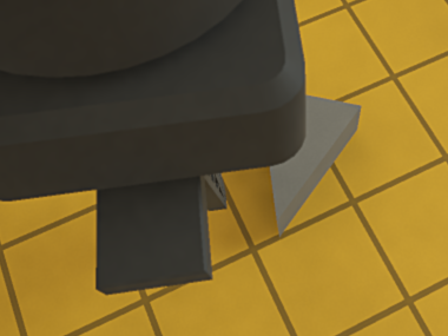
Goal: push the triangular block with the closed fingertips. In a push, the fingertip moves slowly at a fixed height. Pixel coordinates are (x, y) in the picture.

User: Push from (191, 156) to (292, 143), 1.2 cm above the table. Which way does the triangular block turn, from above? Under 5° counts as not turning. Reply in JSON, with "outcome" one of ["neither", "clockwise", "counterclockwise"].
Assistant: {"outcome": "neither"}
